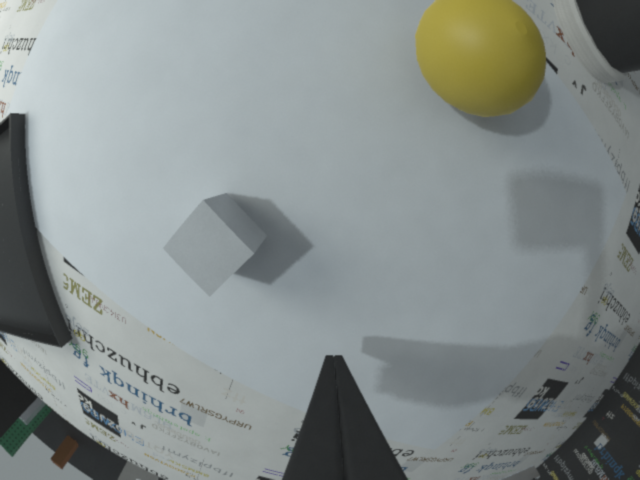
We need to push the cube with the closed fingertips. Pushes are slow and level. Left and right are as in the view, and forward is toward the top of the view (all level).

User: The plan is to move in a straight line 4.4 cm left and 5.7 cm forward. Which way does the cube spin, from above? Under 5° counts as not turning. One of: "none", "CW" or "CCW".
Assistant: CCW

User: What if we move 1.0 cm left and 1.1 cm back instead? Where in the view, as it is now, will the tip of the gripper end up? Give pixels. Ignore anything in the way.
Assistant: [313, 377]
